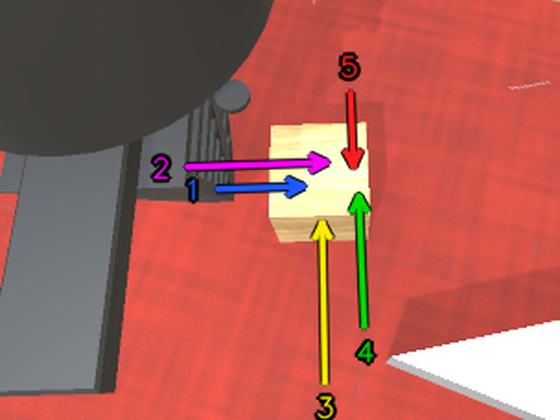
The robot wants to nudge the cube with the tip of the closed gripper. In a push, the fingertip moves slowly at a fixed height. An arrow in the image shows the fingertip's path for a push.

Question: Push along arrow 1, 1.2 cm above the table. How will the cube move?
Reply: It slides along with almost no turn.
